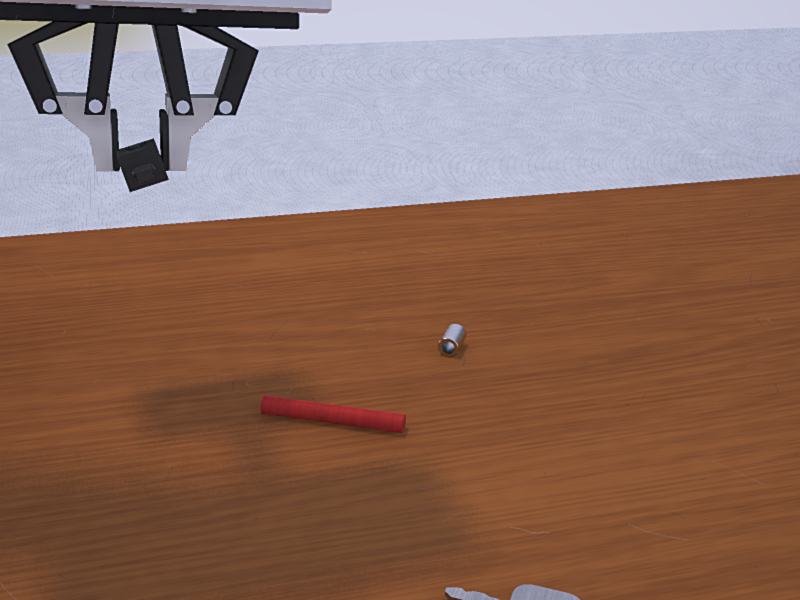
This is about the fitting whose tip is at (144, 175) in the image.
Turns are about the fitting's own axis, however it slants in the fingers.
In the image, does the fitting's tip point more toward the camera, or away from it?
toward
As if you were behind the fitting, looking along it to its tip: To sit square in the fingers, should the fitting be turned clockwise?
no
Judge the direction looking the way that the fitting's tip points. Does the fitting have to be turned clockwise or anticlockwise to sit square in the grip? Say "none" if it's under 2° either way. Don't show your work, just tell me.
anticlockwise
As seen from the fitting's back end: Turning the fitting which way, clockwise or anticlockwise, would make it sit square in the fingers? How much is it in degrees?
anticlockwise, 18°
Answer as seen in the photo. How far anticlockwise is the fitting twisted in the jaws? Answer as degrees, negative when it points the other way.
18
